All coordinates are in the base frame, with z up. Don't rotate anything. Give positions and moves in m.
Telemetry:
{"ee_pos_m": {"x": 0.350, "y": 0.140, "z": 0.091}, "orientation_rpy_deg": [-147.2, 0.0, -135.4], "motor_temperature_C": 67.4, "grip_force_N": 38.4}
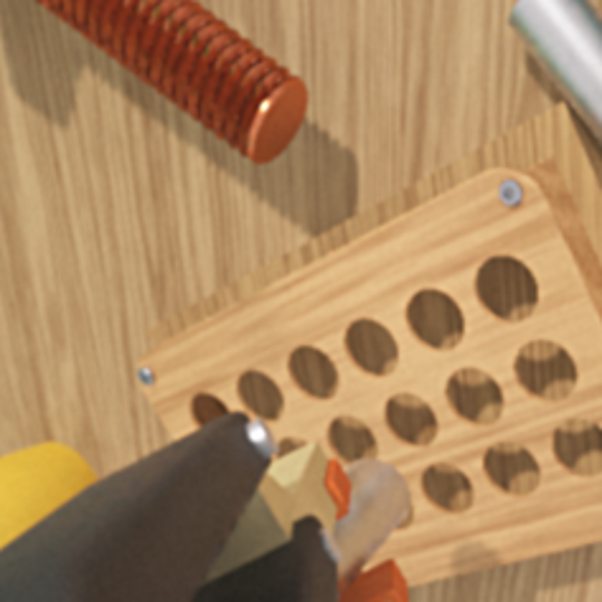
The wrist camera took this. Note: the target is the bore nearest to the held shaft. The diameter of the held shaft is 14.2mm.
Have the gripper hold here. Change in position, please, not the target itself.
{"x": 0.000, "y": 0.000, "z": 0.000}
